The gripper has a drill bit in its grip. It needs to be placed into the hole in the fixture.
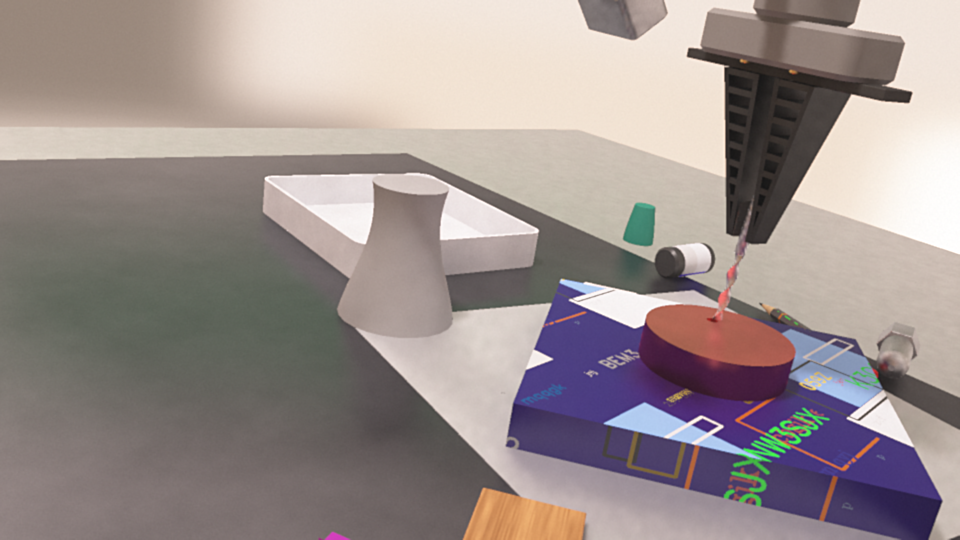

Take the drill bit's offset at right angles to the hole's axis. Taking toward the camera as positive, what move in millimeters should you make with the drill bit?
4 mm
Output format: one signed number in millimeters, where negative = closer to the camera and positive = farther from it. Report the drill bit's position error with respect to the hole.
4
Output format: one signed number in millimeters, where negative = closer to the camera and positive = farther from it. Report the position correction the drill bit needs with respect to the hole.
-4
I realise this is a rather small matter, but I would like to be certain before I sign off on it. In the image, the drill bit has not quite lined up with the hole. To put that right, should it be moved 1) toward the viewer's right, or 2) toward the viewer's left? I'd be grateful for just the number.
2
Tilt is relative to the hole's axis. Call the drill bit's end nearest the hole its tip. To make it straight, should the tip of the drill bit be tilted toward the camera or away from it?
The tip should be tilted 7° toward the camera.
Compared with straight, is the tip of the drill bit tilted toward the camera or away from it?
The tip is tilted 7° away from the camera.
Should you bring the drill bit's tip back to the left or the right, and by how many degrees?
The right, 4°
